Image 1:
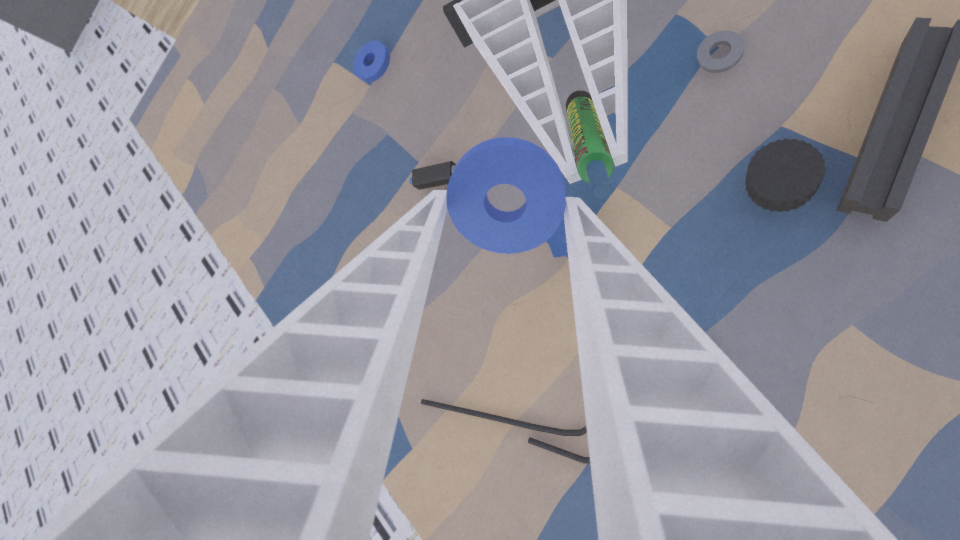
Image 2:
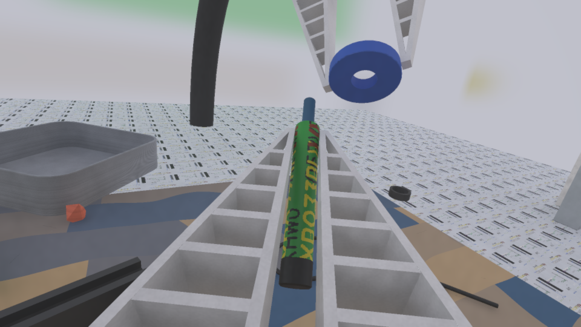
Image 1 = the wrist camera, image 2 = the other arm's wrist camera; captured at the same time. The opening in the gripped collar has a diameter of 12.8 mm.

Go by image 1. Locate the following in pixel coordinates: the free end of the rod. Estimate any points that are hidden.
[601, 190]
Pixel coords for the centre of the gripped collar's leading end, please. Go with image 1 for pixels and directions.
[507, 193]
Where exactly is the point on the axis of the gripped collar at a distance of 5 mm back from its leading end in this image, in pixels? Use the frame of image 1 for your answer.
[505, 200]
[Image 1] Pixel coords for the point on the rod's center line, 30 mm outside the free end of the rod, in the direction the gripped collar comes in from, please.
[614, 241]
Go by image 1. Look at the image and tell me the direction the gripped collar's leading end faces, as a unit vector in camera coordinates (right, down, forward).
[0.13, -0.57, 0.81]
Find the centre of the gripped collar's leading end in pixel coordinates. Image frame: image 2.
[364, 80]
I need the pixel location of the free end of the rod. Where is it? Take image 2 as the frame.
[309, 100]
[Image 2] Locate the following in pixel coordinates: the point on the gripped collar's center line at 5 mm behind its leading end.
[364, 72]
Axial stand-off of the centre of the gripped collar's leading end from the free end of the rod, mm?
4.4 mm
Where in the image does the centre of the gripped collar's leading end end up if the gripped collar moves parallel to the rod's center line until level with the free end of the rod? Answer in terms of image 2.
[364, 86]
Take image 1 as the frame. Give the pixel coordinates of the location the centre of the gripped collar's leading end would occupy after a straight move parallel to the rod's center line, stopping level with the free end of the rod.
[507, 186]
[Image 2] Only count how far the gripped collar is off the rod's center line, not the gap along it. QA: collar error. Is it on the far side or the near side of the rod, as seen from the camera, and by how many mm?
Near side, 9.7 mm
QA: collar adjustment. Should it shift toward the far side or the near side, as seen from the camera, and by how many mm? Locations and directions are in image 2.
Far side, 9.7 mm
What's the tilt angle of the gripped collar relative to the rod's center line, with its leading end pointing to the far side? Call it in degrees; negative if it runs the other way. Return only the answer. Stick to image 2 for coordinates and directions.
1
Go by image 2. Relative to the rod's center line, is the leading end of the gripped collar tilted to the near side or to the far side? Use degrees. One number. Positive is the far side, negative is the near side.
1
